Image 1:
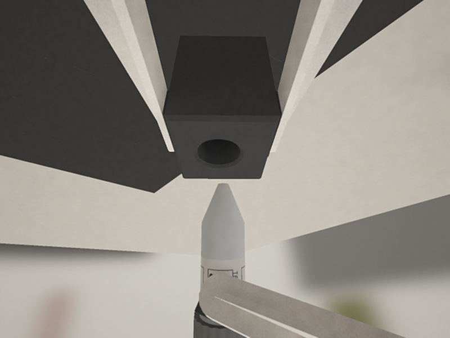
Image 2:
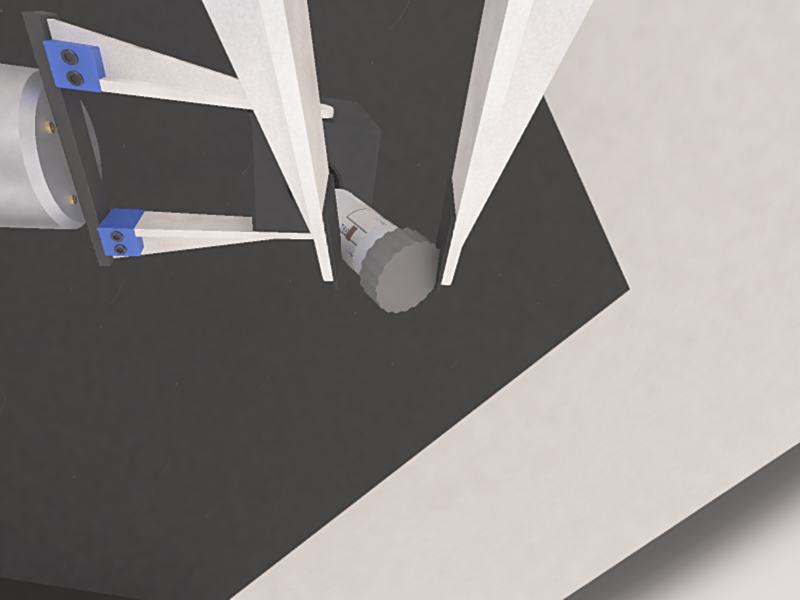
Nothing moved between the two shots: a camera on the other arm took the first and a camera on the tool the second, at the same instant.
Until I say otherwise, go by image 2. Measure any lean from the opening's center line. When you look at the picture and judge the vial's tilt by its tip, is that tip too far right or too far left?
The tip is too far left.
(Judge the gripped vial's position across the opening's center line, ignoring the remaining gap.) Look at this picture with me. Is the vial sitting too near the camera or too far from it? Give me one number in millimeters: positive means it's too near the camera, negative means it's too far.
+3.4 mm
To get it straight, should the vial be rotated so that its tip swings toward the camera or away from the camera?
Away from the camera
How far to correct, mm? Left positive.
-1.1 mm
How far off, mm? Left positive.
1.1 mm
